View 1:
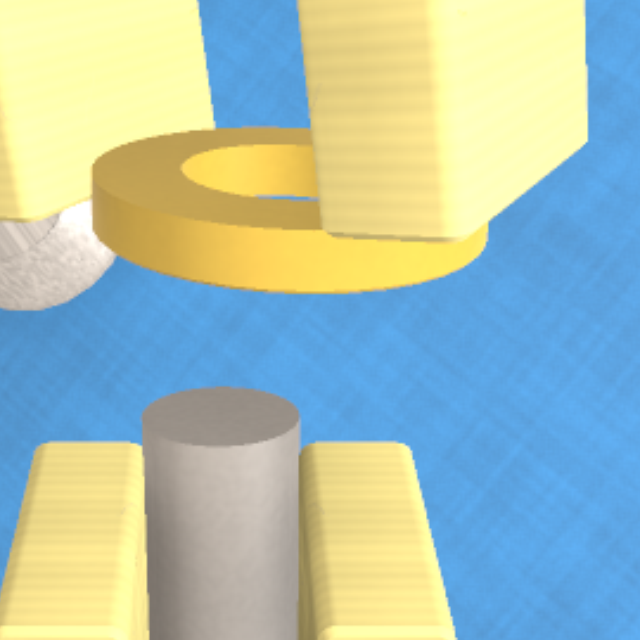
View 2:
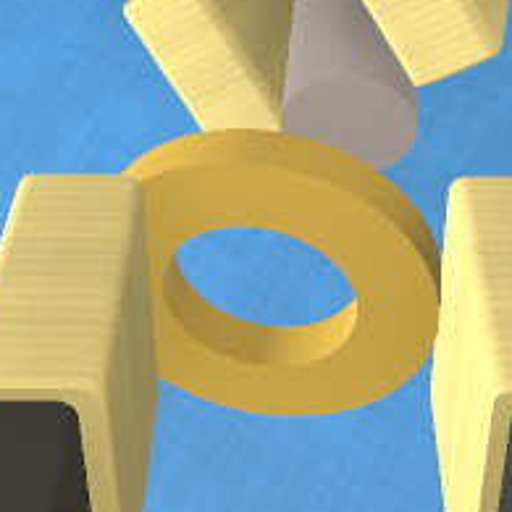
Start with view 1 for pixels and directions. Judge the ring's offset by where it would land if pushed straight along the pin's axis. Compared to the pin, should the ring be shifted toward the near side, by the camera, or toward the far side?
Toward the far side, 3.1 mm.
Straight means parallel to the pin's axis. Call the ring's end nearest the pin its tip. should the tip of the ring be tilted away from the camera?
no
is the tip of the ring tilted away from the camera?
yes
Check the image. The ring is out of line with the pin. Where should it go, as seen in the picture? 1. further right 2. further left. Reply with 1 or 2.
2
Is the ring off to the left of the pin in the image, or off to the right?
It's off to the right.
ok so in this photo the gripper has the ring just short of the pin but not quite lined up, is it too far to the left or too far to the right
too far to the right
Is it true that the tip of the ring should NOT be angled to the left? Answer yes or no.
yes
